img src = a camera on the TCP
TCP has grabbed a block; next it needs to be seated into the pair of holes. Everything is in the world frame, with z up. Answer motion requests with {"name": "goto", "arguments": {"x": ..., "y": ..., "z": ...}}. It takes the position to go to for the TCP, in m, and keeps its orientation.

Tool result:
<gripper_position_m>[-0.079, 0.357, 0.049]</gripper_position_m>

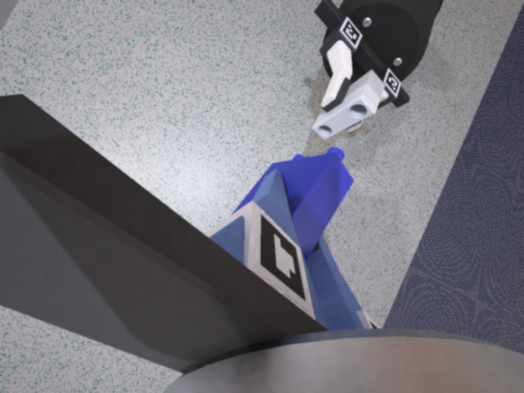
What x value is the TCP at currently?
-0.079

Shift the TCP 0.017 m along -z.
{"name": "goto", "arguments": {"x": -0.079, "y": 0.357, "z": 0.032}}
